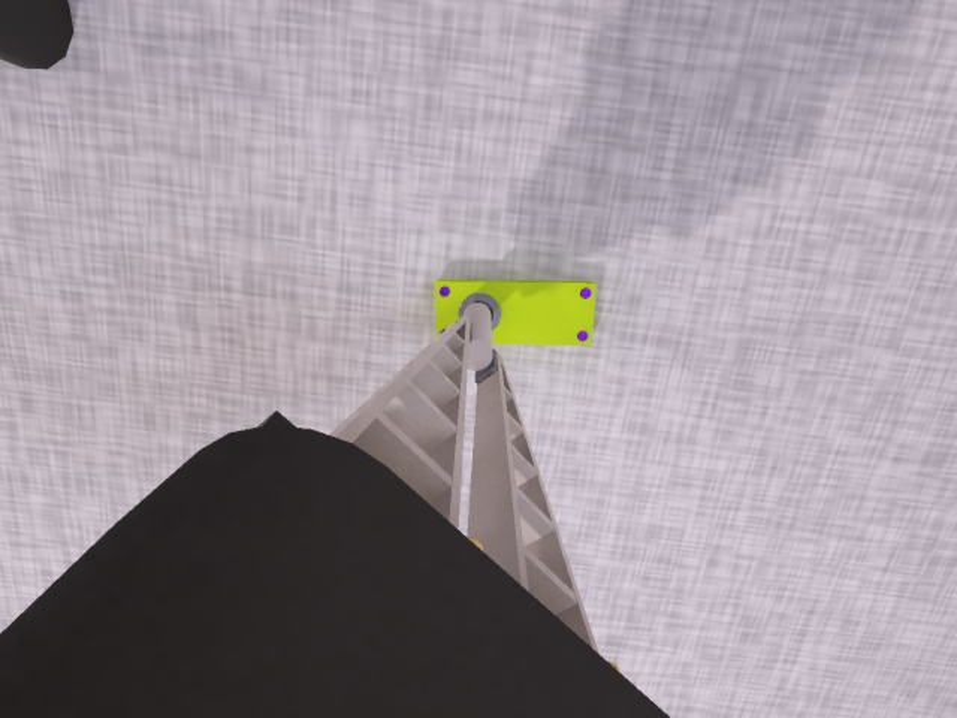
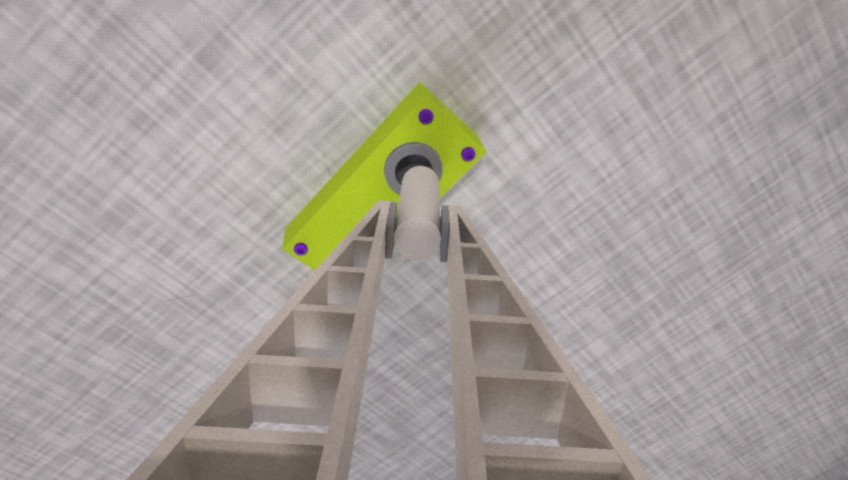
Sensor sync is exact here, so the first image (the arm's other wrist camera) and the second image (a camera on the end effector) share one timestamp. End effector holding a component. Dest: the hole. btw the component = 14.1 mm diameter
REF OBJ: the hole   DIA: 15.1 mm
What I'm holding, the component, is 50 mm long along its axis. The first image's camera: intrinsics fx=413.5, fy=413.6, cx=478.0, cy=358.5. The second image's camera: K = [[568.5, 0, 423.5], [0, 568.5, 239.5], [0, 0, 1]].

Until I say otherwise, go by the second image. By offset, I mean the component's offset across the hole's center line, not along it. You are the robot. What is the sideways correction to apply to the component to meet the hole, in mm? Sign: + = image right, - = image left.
-1.3 mm
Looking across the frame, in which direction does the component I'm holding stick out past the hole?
To the right.
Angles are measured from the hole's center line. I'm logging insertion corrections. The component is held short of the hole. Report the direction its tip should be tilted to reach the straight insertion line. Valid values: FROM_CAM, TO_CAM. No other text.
TO_CAM
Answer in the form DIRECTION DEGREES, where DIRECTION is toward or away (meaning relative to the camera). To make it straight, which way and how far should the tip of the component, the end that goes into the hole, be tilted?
toward 9
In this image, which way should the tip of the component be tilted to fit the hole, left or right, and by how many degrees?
Left, 6 degrees
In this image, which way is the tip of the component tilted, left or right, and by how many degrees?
Right, 6 degrees
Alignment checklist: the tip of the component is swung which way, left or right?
right
